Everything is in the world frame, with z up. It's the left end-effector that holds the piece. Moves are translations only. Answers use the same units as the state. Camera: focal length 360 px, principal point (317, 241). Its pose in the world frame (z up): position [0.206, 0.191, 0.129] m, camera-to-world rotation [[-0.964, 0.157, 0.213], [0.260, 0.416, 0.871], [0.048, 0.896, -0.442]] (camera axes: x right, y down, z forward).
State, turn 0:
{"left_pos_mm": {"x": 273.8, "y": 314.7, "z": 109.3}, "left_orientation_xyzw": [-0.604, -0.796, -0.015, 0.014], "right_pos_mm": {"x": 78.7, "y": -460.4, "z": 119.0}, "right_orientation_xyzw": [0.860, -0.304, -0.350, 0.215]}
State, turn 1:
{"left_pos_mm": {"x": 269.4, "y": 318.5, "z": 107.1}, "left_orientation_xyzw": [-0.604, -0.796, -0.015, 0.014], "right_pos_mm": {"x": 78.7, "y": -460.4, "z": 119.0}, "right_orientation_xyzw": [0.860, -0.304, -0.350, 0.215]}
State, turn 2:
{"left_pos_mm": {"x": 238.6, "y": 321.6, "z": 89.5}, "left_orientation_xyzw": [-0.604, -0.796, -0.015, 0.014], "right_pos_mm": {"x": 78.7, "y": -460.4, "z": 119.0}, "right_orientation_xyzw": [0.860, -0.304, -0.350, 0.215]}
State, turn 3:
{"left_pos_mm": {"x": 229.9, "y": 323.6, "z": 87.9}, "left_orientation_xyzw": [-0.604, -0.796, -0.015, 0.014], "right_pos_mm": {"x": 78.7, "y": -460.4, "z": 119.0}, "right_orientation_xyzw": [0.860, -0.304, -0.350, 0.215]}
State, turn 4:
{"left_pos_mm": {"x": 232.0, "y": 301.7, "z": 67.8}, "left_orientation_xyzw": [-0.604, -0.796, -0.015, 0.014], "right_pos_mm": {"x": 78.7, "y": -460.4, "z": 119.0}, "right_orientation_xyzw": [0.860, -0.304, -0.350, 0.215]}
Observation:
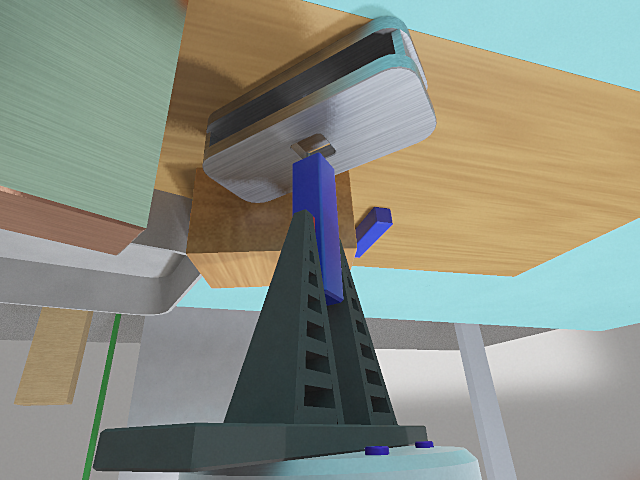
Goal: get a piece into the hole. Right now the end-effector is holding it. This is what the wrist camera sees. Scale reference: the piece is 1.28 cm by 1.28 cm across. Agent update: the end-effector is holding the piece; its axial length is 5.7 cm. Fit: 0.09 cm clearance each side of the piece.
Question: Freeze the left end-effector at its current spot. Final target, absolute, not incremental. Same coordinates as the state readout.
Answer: {"x": 232.0, "y": 301.7, "z": 67.8}
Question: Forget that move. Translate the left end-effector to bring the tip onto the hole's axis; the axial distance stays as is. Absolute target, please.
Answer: {"x": 231.8, "y": 302.4, "z": 67.8}
